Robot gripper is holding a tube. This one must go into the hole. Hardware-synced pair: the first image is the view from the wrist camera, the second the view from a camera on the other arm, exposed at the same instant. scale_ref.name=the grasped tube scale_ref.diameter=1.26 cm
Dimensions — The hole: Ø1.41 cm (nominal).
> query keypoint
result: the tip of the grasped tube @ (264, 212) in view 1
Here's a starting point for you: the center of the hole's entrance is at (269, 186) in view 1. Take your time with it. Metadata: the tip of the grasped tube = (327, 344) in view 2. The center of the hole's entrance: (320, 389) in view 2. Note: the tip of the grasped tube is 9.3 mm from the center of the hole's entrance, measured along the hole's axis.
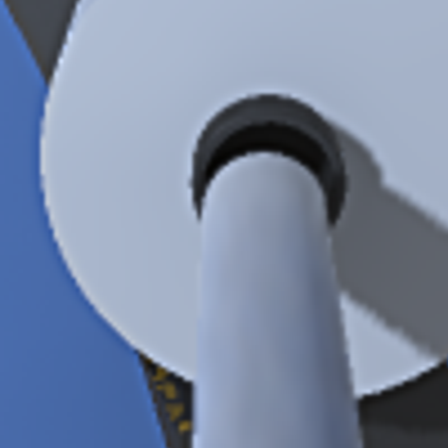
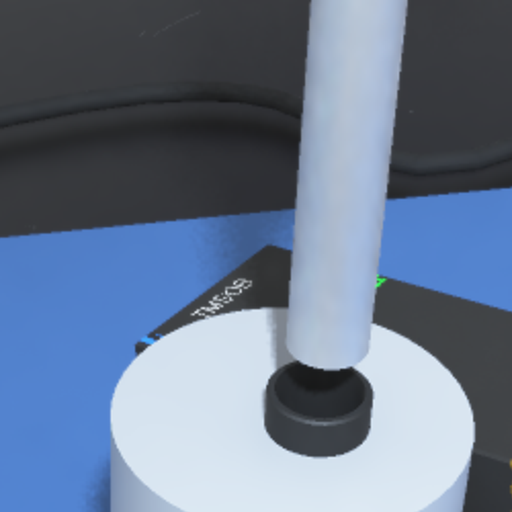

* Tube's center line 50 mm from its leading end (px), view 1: (275, 403)
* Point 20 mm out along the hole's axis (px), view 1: (273, 245)
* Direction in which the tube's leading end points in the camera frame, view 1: [-0.03, -0.14, 0.99]
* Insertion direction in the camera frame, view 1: [-0.03, -0.14, 0.99]
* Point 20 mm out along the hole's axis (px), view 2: (329, 284)
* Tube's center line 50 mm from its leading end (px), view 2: (354, 49)
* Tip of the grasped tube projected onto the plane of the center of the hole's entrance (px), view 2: (323, 391)
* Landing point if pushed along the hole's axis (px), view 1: (262, 186)
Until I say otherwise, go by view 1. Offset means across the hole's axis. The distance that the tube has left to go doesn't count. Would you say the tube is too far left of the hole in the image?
Yes
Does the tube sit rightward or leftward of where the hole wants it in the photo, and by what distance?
Leftward, 0.7 mm
